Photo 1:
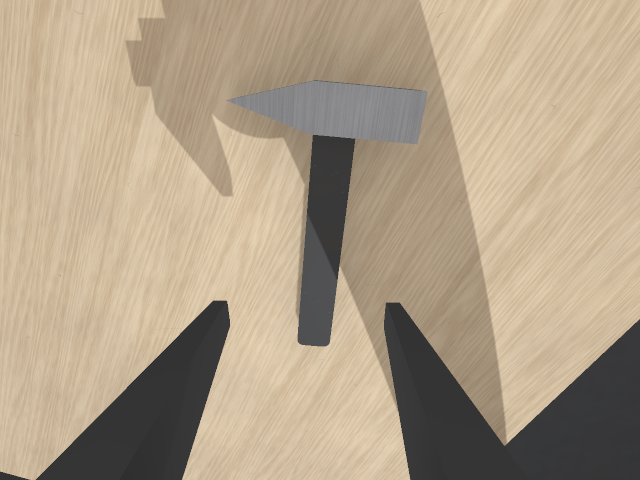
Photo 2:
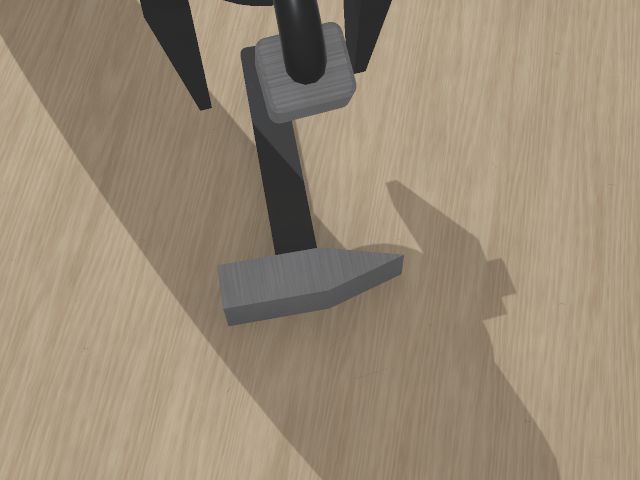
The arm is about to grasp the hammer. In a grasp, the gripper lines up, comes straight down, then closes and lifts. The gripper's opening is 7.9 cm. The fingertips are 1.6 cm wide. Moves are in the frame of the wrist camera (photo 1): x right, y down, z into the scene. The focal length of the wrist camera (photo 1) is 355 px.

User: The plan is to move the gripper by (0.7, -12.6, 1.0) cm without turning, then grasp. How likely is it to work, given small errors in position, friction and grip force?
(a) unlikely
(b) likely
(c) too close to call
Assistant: a
